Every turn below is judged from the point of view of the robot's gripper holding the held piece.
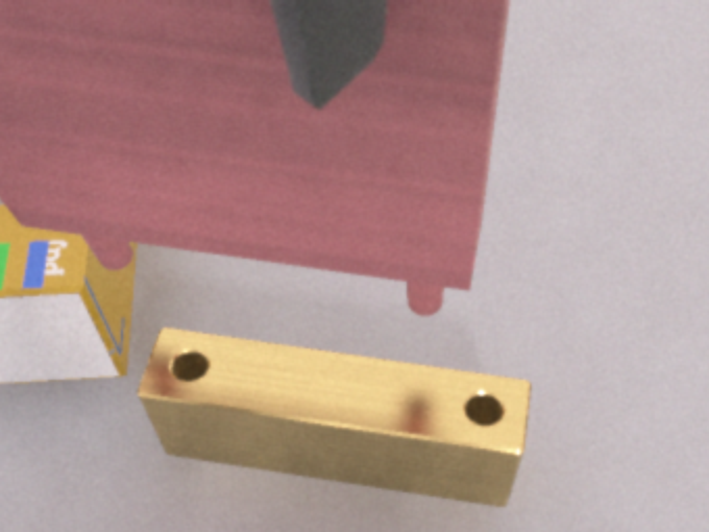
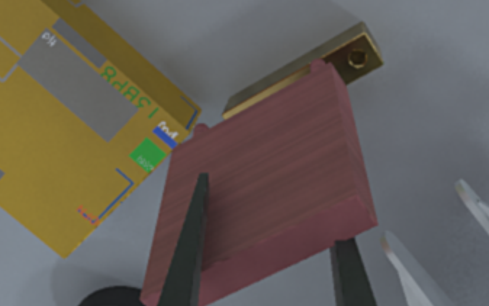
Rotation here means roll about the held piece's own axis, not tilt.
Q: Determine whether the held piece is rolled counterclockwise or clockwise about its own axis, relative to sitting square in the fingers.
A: Counterclockwise
